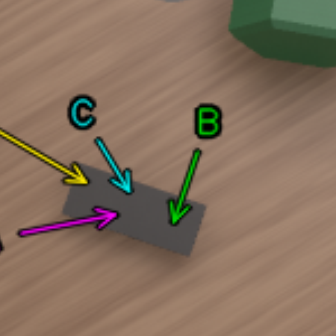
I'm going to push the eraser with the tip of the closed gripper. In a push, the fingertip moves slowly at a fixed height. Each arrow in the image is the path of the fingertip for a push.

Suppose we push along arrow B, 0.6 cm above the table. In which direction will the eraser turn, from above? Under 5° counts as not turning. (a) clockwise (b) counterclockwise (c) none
a
